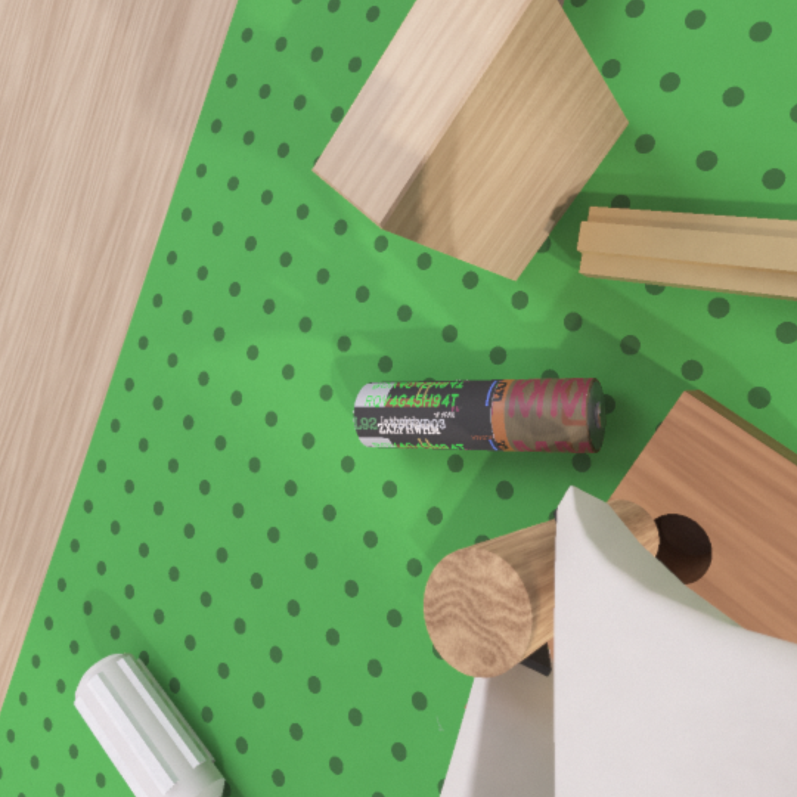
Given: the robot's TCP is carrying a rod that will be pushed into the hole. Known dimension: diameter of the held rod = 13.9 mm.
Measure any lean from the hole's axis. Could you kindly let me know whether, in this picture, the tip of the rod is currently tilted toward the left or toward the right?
The tip is tilted toward the right.

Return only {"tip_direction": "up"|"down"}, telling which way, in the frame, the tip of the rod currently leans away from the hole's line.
{"tip_direction": "down"}

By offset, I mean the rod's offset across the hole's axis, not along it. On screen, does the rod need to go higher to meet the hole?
No

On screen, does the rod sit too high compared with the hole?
Yes

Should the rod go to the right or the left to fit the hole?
It should go to the right.
